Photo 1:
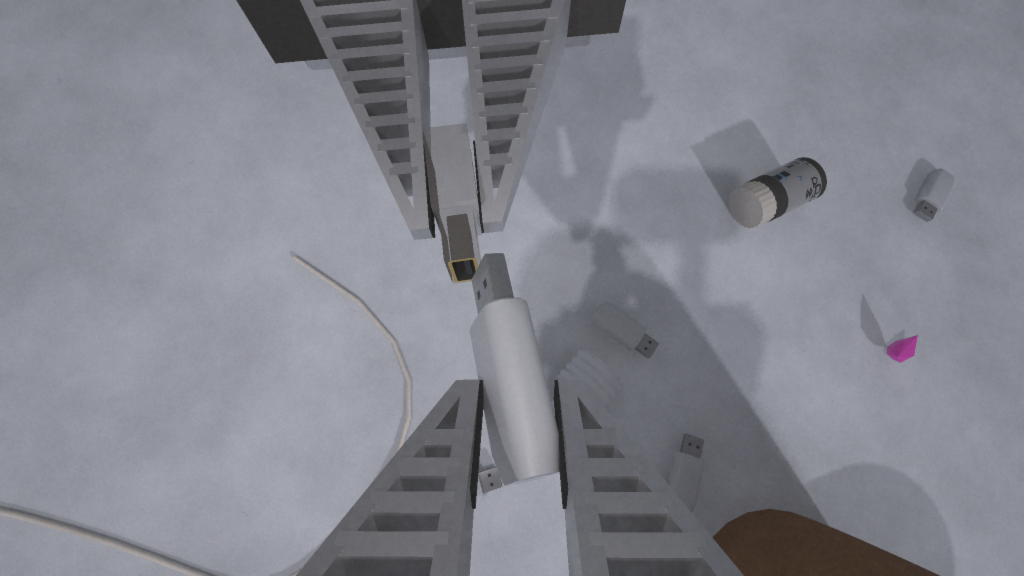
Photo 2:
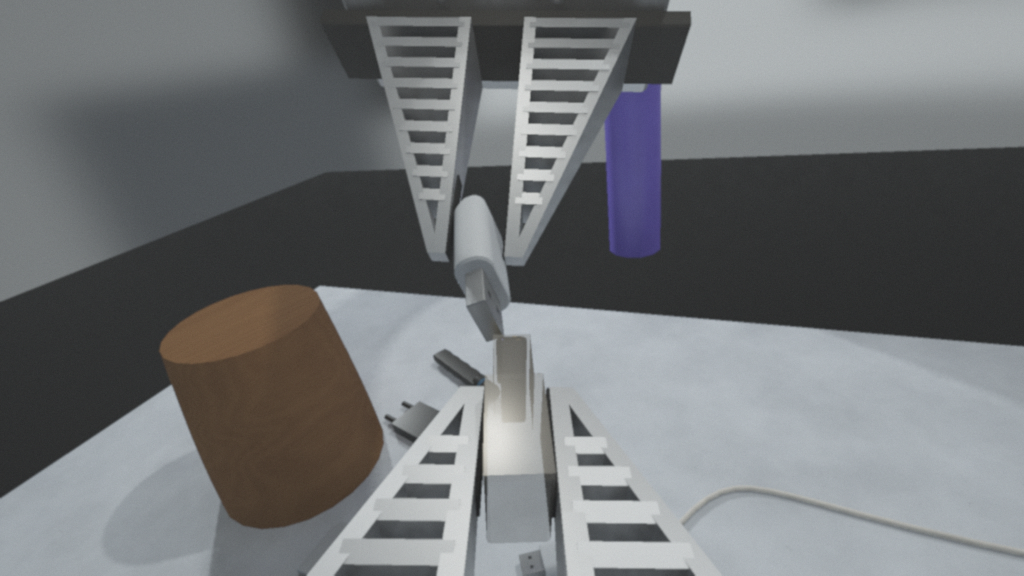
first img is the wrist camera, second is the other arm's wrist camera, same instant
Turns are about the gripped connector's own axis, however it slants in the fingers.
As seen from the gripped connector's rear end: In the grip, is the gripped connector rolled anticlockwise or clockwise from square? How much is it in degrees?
19° clockwise

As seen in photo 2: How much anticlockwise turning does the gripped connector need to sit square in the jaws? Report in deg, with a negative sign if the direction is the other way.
-19

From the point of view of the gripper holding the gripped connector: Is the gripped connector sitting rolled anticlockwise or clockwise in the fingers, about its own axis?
clockwise
